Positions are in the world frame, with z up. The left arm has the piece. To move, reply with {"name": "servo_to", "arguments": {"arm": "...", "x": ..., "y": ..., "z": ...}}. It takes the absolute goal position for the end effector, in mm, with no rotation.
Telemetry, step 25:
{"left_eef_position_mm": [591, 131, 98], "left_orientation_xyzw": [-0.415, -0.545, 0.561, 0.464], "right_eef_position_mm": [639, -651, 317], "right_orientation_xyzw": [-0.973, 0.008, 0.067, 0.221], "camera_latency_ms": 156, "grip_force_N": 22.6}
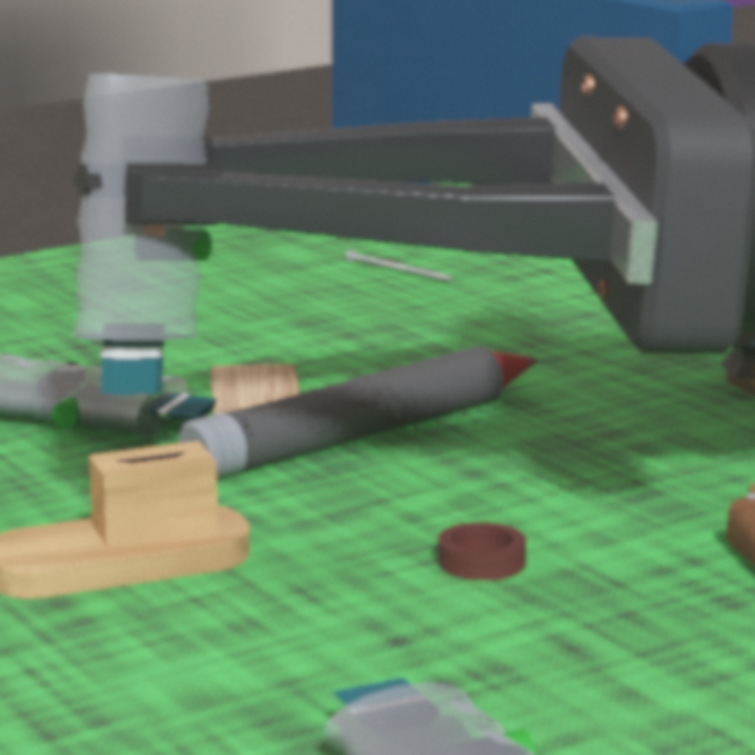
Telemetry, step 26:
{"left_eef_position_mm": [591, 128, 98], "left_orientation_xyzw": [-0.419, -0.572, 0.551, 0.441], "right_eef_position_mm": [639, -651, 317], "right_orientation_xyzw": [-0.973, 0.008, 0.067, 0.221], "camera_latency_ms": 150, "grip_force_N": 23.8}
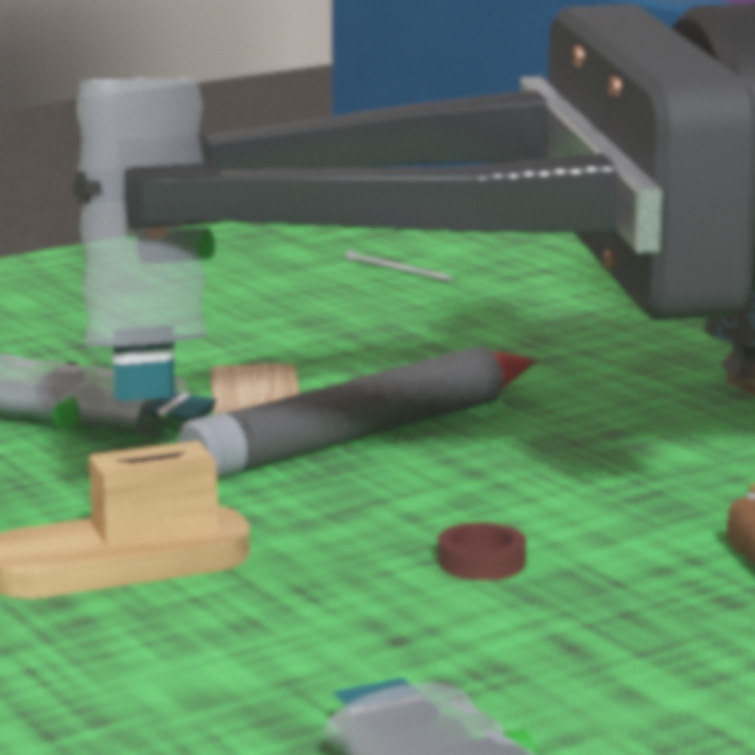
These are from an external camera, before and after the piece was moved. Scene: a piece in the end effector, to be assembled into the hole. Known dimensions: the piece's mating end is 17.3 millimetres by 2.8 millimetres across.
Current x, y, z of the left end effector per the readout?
[591, 128, 98]

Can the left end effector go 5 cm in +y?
{"name": "servo_to", "arguments": {"arm": "left", "x": 591, "y": 178, "z": 98}}
